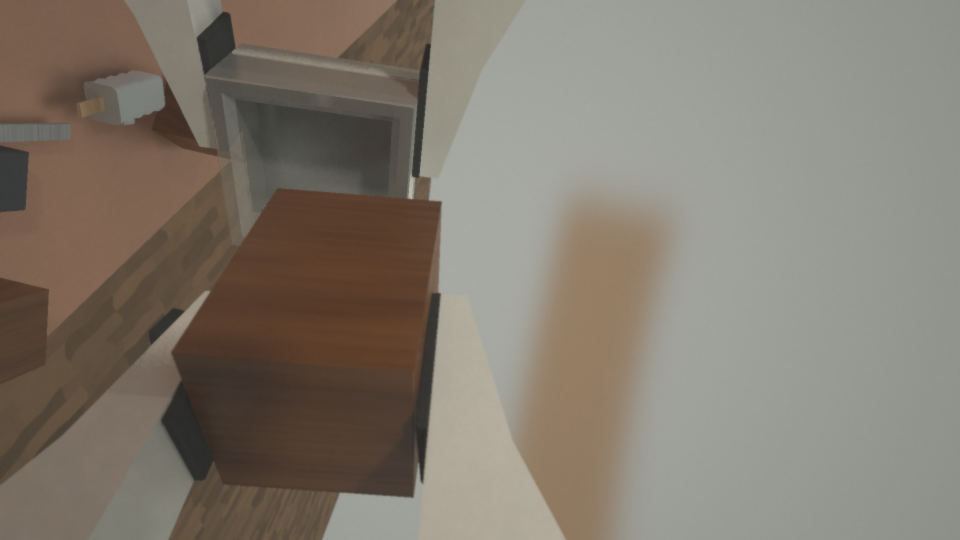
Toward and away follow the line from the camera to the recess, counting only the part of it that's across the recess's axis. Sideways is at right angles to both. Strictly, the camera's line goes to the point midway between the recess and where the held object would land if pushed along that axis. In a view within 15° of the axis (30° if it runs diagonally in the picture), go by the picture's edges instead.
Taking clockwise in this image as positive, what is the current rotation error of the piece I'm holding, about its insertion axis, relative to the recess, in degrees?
-4.3°
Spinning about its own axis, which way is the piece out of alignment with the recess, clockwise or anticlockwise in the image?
It's out anticlockwise.
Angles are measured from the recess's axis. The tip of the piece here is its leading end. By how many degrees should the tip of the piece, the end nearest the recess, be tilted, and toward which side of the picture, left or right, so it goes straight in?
1.5° to the left
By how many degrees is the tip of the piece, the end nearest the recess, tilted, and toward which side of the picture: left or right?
1.5° to the right
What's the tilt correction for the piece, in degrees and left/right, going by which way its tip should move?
1.5° left
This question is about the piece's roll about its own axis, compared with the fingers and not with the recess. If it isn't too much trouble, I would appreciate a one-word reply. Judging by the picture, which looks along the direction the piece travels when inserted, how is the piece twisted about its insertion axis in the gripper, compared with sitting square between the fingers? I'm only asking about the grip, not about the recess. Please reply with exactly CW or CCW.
CW
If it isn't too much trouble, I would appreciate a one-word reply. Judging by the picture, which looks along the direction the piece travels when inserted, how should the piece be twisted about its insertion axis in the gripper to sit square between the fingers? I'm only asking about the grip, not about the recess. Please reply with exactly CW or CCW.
CCW
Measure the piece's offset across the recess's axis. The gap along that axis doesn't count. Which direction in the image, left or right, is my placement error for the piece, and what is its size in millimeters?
Right, 16.4 mm
